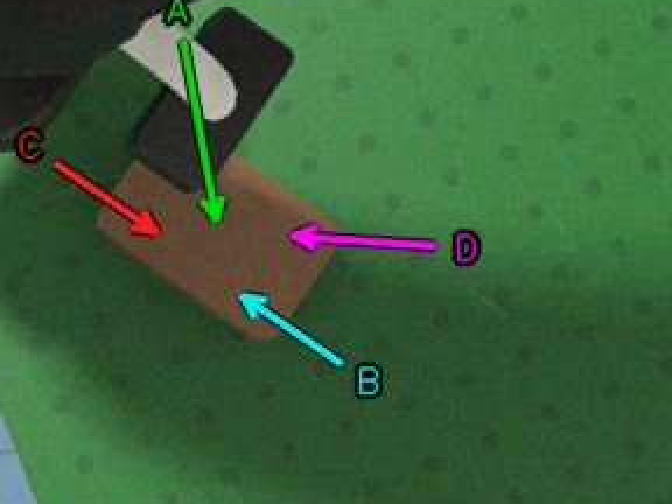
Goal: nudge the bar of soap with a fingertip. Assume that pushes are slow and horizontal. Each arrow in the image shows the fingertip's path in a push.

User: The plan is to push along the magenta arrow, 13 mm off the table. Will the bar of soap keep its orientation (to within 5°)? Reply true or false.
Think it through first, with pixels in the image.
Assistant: The push goes from [433, 245] to [294, 236].
In the image, it goes mostly left.
The center of mass is at [216, 230].
The push's line passes through the center of mass.
Pushing left, through the center of mass, slides it with almost no turn.
Answer: true
